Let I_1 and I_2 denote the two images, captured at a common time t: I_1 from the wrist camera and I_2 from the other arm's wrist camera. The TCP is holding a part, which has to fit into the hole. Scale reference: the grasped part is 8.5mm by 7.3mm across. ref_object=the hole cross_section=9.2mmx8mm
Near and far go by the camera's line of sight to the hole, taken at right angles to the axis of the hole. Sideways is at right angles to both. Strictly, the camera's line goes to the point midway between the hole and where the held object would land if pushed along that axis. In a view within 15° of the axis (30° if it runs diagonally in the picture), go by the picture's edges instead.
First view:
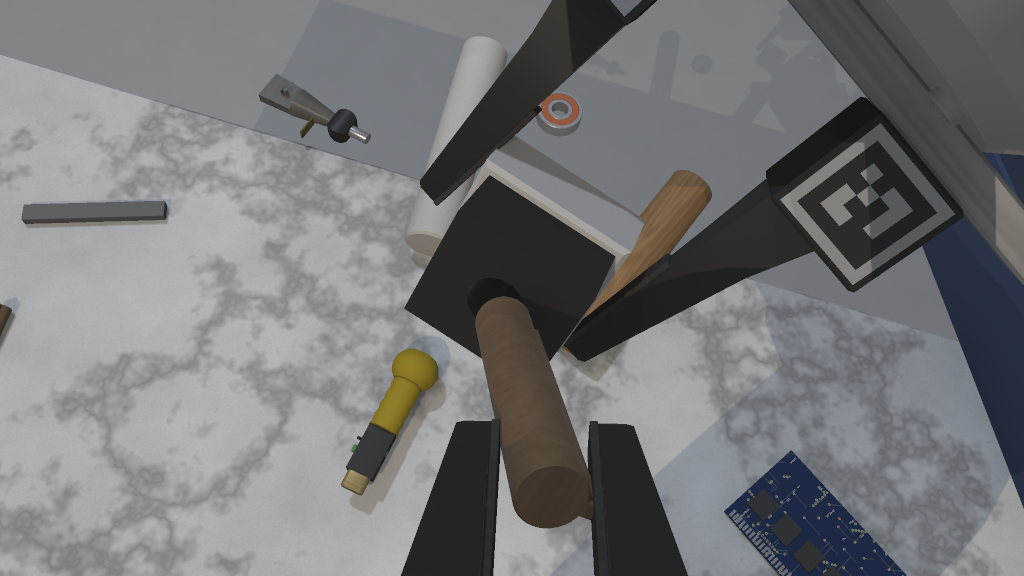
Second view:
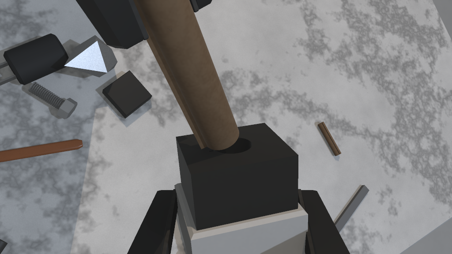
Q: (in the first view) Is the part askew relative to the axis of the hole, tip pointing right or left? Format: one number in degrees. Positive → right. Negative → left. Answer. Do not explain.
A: -18

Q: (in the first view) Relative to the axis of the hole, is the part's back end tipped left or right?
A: Right

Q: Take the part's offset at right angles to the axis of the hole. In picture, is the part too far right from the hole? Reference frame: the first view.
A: Yes

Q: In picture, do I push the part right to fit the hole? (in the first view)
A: No

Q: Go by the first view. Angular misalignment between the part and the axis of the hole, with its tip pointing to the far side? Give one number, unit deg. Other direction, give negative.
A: +20

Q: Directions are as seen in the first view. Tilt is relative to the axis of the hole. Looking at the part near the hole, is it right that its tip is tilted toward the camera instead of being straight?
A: No
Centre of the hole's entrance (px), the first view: (495, 304)
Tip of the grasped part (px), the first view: (502, 321)
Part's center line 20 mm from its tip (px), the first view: (523, 396)
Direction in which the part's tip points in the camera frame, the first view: [-0.14, -0.38, 0.91]
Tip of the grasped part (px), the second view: (222, 136)
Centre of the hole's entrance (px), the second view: (232, 145)
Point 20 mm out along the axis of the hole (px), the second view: (226, 47)
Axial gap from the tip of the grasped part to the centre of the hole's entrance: 2 mm
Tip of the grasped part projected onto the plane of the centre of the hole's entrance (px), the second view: (222, 146)
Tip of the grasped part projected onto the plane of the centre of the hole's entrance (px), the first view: (507, 313)

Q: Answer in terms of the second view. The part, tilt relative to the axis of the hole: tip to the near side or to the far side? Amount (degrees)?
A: 23° to the far side
